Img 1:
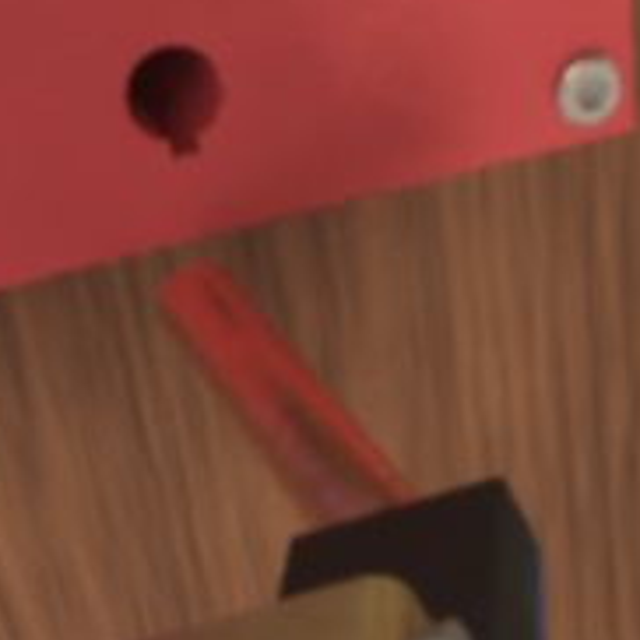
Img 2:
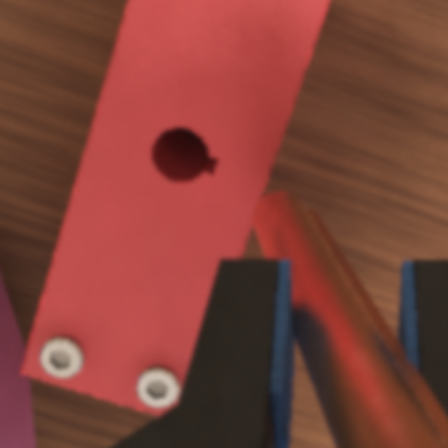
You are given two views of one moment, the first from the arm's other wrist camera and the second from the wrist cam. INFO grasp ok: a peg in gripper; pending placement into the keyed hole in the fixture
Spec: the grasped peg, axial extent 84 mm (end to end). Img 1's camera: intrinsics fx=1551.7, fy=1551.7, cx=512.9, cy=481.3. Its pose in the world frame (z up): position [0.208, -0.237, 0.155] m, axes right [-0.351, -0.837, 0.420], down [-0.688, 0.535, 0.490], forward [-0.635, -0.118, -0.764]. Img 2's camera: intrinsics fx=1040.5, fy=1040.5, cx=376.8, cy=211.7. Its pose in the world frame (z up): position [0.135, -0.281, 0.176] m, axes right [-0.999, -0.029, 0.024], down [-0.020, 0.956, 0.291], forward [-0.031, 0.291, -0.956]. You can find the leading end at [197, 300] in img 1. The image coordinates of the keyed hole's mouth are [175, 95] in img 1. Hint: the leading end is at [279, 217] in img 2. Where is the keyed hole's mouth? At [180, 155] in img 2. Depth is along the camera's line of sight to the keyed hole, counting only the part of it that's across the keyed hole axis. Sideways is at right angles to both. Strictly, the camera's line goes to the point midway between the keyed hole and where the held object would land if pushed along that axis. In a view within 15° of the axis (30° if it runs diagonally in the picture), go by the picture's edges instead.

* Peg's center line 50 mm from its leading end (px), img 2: [339, 343]
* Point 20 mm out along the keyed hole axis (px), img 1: [247, 179]
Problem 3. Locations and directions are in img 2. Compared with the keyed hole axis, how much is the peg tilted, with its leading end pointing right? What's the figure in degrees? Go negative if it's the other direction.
-8
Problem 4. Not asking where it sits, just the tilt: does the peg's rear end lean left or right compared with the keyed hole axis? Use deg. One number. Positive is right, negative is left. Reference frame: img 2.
8
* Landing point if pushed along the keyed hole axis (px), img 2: [281, 207]
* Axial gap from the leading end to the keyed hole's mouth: 4.7 mm
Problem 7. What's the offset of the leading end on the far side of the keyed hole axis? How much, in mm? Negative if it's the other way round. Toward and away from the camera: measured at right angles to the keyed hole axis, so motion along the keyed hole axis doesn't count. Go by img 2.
1.4
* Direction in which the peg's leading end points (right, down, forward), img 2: [-0.20, -0.23, 0.95]
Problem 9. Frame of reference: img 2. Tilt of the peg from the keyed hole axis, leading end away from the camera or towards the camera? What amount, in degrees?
Away, 7°
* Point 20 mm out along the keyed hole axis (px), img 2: [154, 193]
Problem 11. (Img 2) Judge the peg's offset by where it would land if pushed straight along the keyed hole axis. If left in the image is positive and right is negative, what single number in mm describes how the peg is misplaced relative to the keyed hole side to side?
-16.1 mm
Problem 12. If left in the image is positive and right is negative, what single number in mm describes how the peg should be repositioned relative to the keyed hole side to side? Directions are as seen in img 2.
+16.1 mm
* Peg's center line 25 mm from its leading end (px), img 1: [330, 469]
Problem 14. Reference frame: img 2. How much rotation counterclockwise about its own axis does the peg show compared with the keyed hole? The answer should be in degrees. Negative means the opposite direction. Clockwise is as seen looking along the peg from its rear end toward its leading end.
19
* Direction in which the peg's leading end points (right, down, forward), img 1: [-0.53, -0.57, 0.63]
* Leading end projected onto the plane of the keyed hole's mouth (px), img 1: [182, 279]
